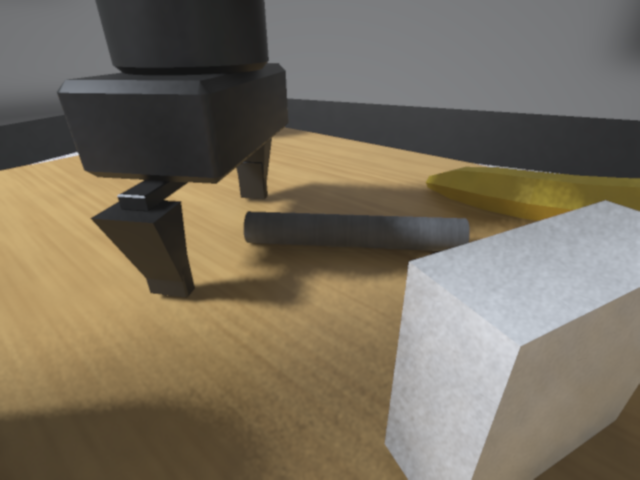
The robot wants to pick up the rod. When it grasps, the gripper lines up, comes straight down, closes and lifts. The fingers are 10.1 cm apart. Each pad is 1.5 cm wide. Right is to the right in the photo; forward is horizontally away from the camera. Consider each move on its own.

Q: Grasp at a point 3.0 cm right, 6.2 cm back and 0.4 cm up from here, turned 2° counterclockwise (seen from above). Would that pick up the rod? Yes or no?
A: No

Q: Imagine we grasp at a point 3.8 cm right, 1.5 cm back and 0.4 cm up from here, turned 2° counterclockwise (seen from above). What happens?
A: It's held firmly, and lifts cleanly.

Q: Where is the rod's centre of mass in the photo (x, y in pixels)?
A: [353, 231]
